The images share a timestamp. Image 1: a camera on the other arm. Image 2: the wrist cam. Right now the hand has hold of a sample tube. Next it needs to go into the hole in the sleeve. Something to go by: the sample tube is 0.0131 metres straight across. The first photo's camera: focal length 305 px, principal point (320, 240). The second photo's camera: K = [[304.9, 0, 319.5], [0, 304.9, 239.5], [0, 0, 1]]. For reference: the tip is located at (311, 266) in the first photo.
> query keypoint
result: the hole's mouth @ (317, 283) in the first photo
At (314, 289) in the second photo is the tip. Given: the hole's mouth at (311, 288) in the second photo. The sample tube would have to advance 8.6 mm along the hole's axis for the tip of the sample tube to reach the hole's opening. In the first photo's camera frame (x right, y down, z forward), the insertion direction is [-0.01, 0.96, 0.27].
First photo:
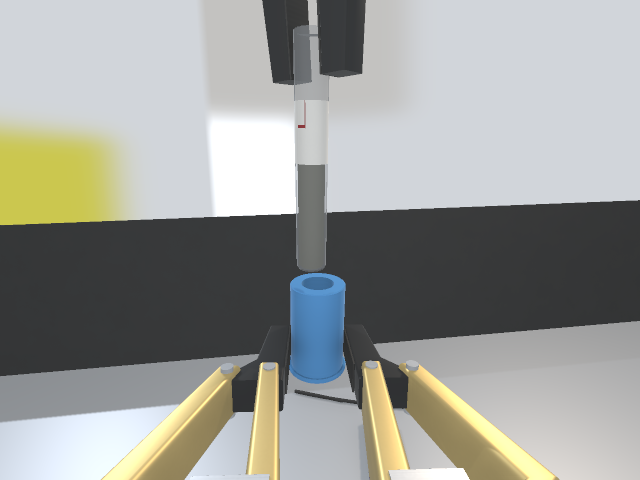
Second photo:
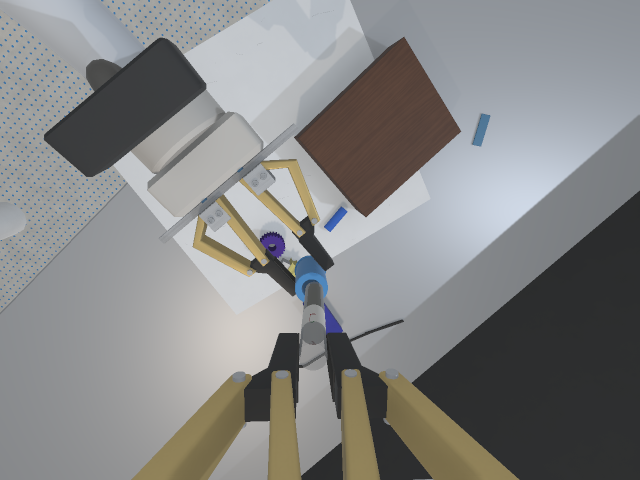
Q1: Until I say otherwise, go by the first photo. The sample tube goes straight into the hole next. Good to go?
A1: No. Tilt the sample tube's back end 4° further from the camera, pivoting on its tip. Move the sample tube 3 mm to the right and 1 mm further from the camera. Then push it straight in.
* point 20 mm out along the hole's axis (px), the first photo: (318, 241)
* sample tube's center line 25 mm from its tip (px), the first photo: (311, 212)
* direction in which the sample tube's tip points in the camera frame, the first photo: [-0.01, 0.94, 0.33]
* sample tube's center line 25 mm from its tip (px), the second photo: (314, 302)
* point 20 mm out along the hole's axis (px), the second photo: (312, 299)
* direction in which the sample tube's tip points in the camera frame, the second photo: [-0.01, -0.17, 0.99]
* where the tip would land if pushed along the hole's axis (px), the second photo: (313, 285)
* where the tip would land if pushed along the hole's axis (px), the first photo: (311, 283)
